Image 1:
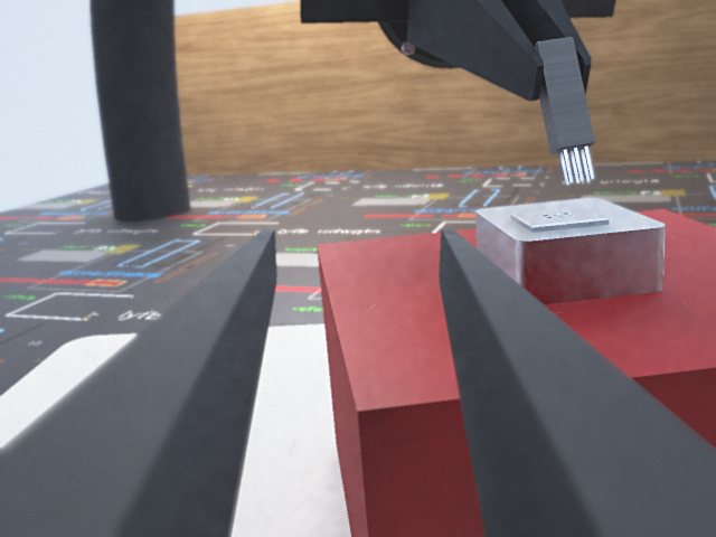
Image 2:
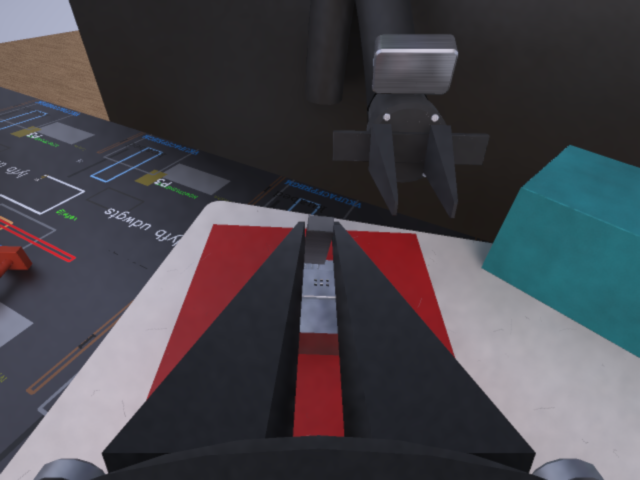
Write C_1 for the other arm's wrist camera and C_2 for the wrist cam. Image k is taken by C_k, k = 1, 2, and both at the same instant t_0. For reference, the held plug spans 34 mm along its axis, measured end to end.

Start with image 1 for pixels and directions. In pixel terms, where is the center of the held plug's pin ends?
(579, 181)

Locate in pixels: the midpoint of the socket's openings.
(558, 215)

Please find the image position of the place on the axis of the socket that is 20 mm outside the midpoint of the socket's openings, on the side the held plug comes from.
(557, 130)

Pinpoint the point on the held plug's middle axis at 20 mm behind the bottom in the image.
(562, 99)

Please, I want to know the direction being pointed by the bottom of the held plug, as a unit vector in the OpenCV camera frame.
[0.17, 0.98, -0.09]

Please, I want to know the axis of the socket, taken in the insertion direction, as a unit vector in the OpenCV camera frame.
[0.08, 0.96, 0.27]

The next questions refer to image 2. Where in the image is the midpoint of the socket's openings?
(321, 282)

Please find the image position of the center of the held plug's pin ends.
(311, 265)

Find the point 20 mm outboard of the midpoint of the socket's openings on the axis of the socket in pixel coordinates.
(324, 247)

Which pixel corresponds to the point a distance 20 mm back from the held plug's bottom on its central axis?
(316, 242)

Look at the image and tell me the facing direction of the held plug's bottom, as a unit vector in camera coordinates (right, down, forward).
[-0.11, 0.47, 0.88]

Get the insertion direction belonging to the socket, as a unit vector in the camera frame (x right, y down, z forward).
[-0.05, 0.76, 0.65]

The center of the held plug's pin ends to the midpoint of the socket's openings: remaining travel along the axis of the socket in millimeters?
7.9 mm

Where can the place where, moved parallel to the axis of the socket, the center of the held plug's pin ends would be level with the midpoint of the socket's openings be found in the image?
(311, 278)

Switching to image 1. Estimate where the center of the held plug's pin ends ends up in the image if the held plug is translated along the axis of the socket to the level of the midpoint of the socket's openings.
(579, 215)

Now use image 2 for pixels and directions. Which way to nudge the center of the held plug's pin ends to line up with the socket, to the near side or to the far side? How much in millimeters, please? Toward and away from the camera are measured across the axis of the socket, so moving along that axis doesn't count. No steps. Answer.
2.0 mm to the near side

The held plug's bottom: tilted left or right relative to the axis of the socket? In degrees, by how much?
4 degrees left

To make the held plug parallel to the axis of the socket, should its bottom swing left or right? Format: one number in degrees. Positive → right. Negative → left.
4

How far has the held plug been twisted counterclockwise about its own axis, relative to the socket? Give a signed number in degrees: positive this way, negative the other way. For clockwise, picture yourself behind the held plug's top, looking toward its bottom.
0

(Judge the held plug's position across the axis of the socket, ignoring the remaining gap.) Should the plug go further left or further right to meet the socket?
right

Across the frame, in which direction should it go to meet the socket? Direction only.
right

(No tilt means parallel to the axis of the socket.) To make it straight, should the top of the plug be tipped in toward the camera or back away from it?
It should be tipped 21 degrees back away from the camera.

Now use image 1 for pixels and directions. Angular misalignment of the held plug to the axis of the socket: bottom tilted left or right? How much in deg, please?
11 degrees right

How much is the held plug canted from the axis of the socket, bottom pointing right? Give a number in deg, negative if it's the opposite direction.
11

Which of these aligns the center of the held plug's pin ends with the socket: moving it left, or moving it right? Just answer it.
left

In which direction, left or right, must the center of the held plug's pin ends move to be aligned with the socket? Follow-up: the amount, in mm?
4.9 mm left
